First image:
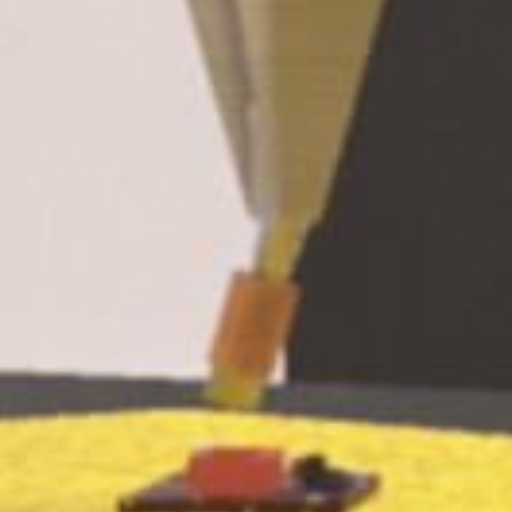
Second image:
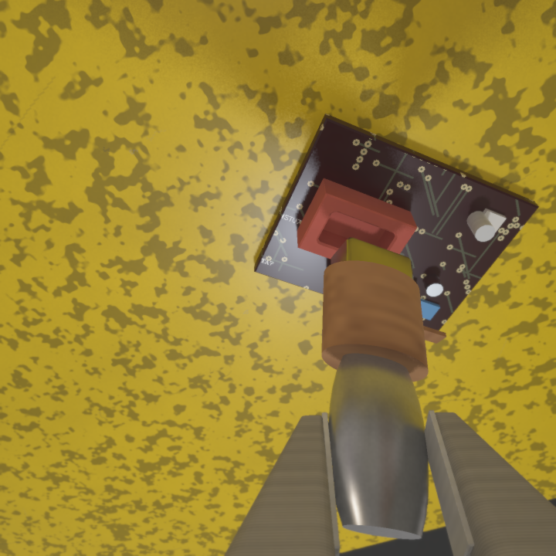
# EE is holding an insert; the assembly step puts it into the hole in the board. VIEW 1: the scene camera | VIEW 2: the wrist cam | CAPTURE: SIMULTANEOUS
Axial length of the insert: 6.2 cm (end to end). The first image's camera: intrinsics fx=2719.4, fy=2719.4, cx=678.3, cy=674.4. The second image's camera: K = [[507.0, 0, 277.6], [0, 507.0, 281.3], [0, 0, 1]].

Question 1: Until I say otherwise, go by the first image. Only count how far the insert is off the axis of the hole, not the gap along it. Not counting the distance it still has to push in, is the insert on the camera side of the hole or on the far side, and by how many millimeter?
On the far side, 2 mm.
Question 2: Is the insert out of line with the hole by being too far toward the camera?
No
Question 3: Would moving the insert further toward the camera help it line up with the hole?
Yes
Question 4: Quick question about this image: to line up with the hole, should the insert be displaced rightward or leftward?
It should be displaced rightward.
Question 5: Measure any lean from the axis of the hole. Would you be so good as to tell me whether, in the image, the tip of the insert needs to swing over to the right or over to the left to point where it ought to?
It needs to swing 18° over to the right.
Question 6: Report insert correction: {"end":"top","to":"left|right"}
{"end":"top","to":"left"}
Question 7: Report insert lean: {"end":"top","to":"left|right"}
{"end":"top","to":"right"}
